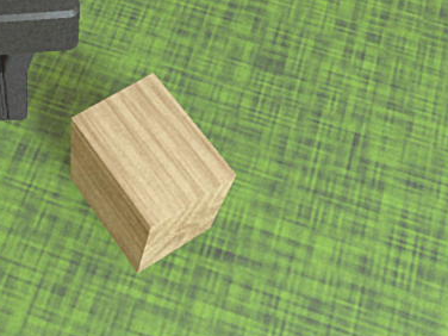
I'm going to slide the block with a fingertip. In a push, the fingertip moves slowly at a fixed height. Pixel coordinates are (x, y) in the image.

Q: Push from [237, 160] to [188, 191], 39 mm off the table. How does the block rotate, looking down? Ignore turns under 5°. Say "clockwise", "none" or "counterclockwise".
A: clockwise
